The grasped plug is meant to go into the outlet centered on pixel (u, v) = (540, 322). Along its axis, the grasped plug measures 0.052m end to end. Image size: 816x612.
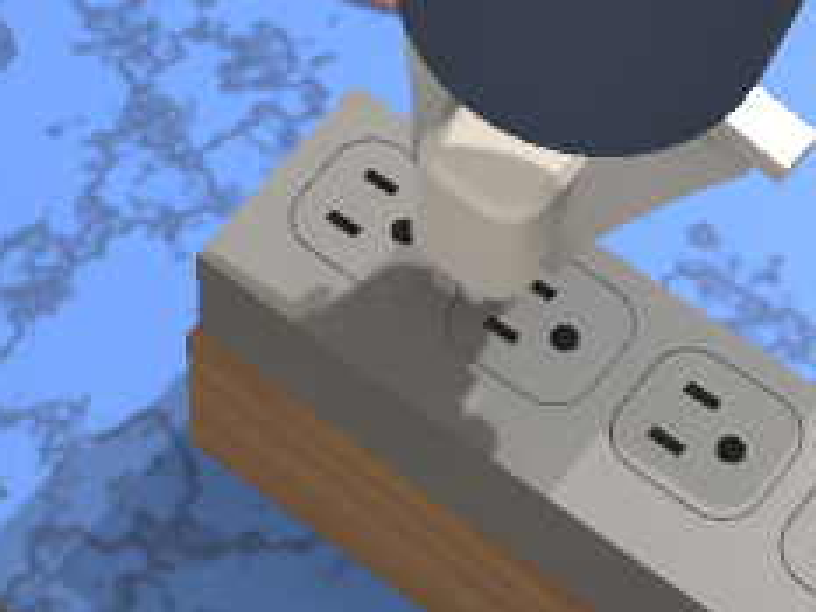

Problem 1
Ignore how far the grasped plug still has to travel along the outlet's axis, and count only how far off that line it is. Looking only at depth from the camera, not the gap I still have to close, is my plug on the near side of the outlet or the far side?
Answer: It's on the far side.
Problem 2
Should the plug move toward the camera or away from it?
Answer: toward
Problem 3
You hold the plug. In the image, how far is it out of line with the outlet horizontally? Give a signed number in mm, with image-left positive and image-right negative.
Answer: +12.8 mm
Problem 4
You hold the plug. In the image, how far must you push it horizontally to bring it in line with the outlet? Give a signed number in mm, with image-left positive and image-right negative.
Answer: -12.8 mm
